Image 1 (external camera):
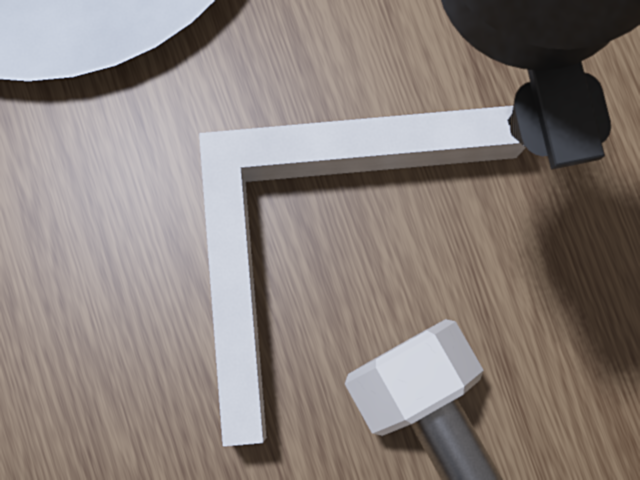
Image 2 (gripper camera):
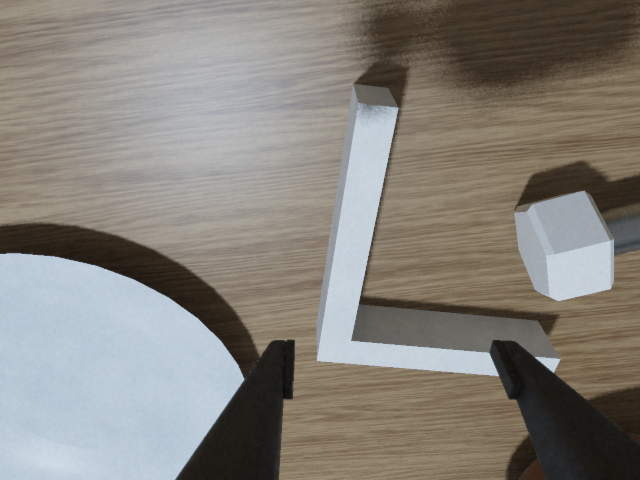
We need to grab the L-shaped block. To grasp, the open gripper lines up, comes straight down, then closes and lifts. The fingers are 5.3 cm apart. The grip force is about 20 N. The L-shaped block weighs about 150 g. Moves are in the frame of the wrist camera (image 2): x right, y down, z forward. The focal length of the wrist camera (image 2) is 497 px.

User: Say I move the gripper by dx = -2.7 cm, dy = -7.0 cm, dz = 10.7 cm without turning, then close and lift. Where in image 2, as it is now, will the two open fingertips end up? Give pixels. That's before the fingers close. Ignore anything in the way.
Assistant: (250, 154) and (359, 155)

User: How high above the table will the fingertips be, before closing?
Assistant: 1.7 cm

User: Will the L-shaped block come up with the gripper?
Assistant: No
